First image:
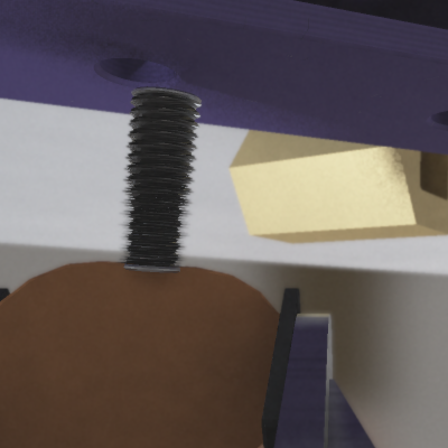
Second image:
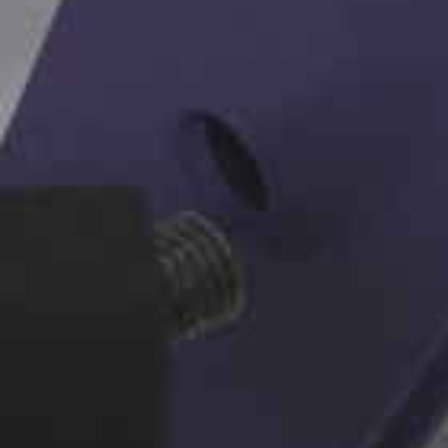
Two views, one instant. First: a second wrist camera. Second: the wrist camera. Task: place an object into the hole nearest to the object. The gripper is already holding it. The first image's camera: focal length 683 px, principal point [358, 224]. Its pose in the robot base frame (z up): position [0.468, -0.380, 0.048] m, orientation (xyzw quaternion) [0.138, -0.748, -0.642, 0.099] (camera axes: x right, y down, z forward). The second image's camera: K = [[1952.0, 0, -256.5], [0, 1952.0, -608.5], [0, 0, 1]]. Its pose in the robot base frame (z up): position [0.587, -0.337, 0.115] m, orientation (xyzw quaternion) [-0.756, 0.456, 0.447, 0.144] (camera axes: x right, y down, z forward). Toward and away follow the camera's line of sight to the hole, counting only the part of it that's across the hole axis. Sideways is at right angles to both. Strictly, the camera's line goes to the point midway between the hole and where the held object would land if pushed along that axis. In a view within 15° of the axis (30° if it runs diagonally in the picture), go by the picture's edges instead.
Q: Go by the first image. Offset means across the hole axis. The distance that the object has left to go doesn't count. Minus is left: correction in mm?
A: -3.4 mm
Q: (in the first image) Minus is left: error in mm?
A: 3.4 mm
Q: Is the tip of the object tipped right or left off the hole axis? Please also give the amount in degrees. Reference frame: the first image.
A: Right, 1°
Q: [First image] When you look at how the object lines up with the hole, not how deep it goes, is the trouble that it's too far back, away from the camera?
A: No
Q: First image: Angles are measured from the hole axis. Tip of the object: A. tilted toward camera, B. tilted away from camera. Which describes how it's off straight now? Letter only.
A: A
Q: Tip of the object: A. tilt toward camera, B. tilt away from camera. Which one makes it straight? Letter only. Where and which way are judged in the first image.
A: B
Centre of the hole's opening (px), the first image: [138, 74]
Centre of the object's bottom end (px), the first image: [167, 94]
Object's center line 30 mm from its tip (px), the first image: [143, 356]
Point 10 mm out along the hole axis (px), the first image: [131, 155]
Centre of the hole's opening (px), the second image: [214, 175]
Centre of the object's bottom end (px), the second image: [207, 264]
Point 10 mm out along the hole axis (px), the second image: [118, 233]
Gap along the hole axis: 3.3 mm
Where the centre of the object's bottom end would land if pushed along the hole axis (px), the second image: [237, 244]
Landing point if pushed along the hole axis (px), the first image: [169, 67]
